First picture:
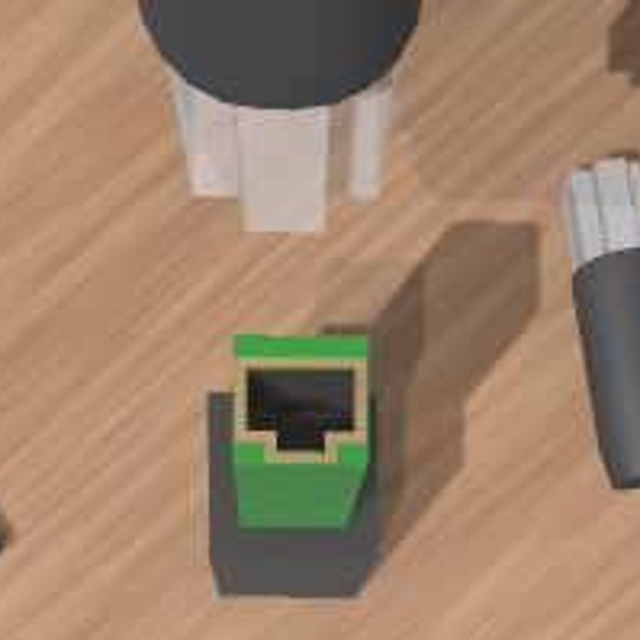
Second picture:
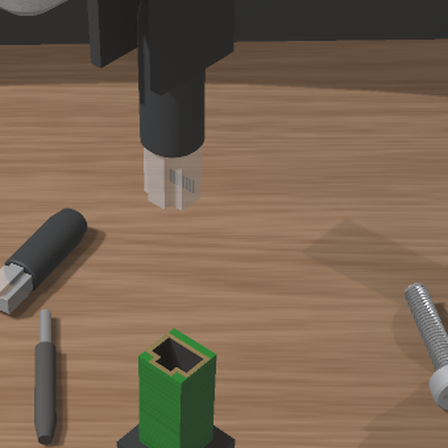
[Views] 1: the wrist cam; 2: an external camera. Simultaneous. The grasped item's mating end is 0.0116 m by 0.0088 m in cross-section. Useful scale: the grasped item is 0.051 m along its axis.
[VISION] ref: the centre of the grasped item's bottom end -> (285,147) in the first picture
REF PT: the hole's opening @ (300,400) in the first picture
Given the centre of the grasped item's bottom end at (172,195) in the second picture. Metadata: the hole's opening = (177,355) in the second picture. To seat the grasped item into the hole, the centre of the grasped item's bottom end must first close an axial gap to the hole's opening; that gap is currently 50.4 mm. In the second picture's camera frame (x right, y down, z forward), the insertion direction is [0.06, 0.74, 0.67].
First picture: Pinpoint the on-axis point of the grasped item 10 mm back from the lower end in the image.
(282,46)
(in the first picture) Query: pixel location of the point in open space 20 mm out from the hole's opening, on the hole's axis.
(307,330)
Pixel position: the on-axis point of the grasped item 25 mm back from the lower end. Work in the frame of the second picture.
(171,102)
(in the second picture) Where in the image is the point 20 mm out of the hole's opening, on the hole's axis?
(178,297)
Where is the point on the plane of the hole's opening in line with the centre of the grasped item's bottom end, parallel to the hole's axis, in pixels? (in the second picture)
(170,350)
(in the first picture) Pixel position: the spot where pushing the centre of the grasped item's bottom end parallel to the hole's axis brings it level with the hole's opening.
(277,399)
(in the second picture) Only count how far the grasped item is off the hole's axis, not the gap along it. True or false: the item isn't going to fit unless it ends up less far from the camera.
True
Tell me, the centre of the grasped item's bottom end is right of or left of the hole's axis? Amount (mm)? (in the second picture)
Left, 2 mm
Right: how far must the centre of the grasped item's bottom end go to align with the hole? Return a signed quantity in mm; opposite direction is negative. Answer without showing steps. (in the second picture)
2
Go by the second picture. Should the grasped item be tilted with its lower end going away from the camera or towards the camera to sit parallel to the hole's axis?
Away
